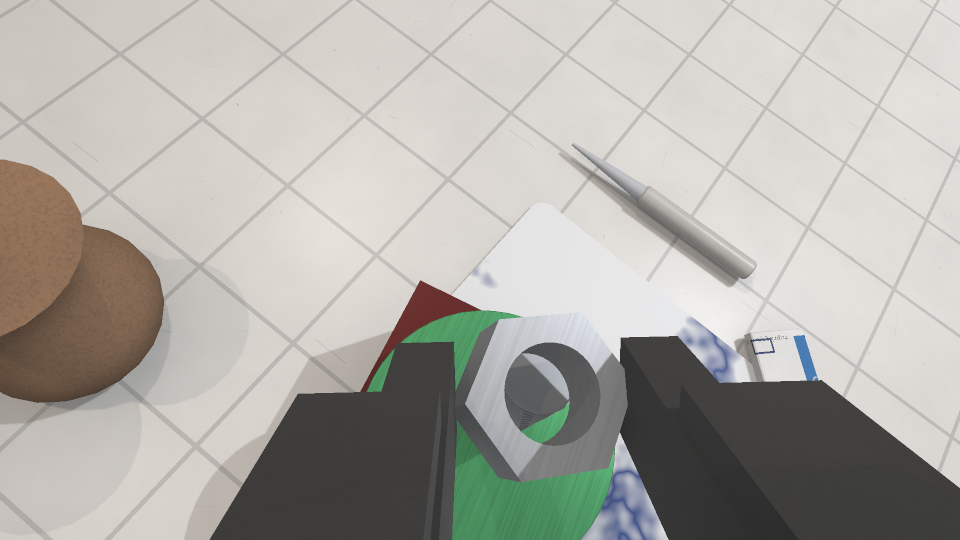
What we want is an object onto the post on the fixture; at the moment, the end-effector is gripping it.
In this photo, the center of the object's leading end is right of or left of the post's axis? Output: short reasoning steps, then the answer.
Leading end at [527, 398], post at [540, 373]
Gap along the axis ≈ 7.4 mm
Pushed straight on, it lands at [519, 403]
Its miss has a component of 21.4 px left
Scale that way ≈ 4.02 px/mm
Offset = 21.4 / 4.02 = 5.3 mm
So: left
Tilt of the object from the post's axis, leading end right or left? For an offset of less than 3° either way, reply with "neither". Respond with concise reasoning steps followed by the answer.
Leading end at [527, 398]
10 mm back along its center line: [541, 395]
If it were straight, that would be at [538, 390]
The difference has a component of 3.6 px right
At about 4.55 px/mm, that's 3.6 / 4.55 = 0.8 mm
Its tail end leans asin(0.8 / 10) = 5° that way, so its leading end points left
So: left
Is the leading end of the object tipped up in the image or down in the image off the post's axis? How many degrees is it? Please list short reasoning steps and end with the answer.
Leading end at [527, 398]
10 mm back along its center line: [541, 395]
If it were straight, that would be at [538, 390]
The difference has a component of 4.7 px down in the image
At about 4.69 px/mm, that's 4.7 / 4.69 = 1.0 mm
Its tail end leans asin(1.0 / 10) = 6° that way, so its leading end points up in the image
So: 6° up
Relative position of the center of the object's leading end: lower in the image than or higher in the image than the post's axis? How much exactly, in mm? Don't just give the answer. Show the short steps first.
Leading end at [527, 398], post at [540, 373]
Gap along the axis ≈ 7.4 mm
Pushed straight on, it lands at [519, 403]
Its miss has a component of 30.6 px down in the image
Scale that way ≈ 4.13 px/mm
Offset = 30.6 / 4.13 = 7.4 mm
So: 7.4 mm lower
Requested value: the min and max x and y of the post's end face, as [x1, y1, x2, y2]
[504, 338, 575, 411]
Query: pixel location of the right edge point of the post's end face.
[575, 375]
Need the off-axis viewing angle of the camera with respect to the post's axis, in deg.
19
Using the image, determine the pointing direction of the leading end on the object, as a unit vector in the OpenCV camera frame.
[-0.24, 0.26, 0.93]
